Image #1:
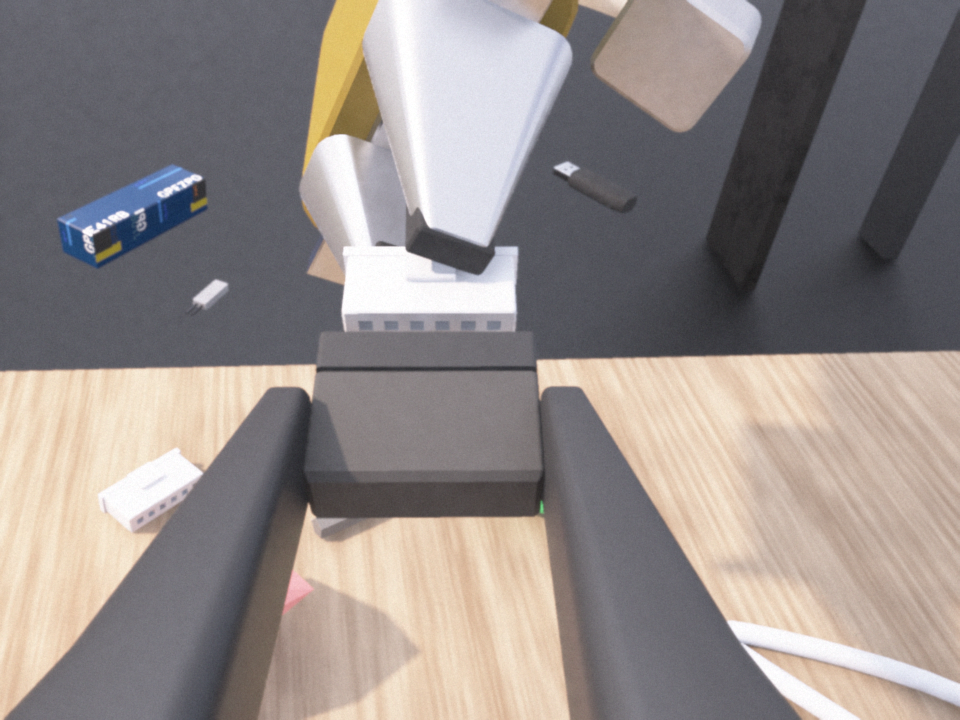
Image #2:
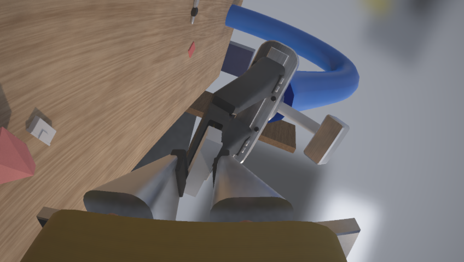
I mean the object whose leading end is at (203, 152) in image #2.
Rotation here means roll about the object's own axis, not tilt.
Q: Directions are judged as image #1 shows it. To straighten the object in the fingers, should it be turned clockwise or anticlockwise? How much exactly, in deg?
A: 26 degrees clockwise
